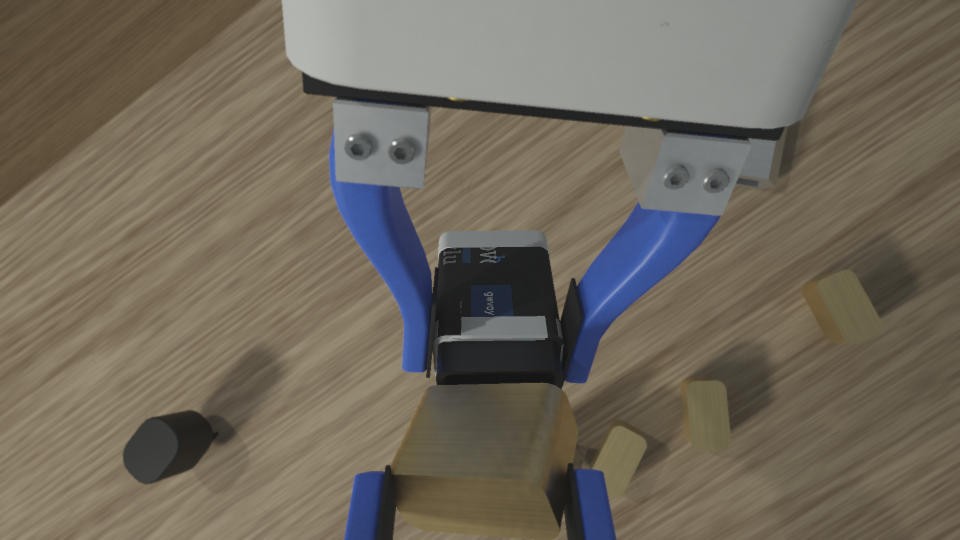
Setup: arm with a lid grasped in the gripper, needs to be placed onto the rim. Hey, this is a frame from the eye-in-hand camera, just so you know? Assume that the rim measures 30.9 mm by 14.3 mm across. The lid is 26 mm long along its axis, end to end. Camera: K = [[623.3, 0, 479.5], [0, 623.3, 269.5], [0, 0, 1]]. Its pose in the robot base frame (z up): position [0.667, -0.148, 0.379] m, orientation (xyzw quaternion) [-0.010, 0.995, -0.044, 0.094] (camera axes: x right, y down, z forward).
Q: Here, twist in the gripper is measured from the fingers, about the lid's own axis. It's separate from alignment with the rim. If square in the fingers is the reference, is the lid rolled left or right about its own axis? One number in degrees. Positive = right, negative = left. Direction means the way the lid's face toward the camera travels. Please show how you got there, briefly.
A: Across its leading end, its midline runs from (432, 413) to (573, 412)
Square in the fingers, that would run from (427, 397) to (574, 428)
So it's rolled about 18° left
Final answer: -18
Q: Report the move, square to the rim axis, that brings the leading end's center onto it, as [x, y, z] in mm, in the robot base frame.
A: [-0.3, -1.1, 0.9]
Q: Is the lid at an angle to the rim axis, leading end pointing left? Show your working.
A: Leading end at (499, 412)
20 mm back along its center line: (477, 482)
If it were straight, that would be at (502, 485)
The difference has a component of 25.5 px left
At about 4.61 px/mm, that's 25.5 / 4.61 = 5.5 mm
Its back end leans asin(5.5 / 20) = 16° that way, so its leading end points right
Final answer: No
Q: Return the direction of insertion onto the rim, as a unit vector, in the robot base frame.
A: [0.17, -0.68, -0.72]
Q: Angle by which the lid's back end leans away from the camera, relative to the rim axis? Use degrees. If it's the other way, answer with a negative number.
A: -1
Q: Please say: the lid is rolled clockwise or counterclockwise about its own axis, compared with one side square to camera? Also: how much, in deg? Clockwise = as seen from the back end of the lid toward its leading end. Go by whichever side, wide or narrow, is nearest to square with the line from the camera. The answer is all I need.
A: 29° counterclockwise
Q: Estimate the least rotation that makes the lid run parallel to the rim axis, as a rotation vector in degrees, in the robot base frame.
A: [-2, -12, 11]
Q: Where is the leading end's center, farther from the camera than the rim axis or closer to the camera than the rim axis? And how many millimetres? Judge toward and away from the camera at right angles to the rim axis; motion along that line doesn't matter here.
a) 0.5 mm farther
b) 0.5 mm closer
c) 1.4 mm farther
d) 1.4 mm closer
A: c
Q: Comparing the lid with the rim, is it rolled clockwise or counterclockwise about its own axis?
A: Counterclockwise
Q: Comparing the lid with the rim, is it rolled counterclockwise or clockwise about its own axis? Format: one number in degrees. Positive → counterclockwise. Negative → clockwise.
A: 18
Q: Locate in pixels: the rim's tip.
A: (499, 391)
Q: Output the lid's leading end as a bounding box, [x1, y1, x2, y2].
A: [418, 381, 582, 441]
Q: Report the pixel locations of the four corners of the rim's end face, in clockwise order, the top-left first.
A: (435, 372), (563, 370), (559, 409), (438, 411)
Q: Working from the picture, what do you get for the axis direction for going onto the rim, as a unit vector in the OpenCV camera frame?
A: [-0.01, -0.61, 0.79]
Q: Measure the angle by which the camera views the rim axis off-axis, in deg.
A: 49
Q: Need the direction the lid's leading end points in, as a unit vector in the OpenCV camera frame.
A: [0.27, -0.58, 0.77]
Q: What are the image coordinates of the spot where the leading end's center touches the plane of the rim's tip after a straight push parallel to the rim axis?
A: (498, 395)
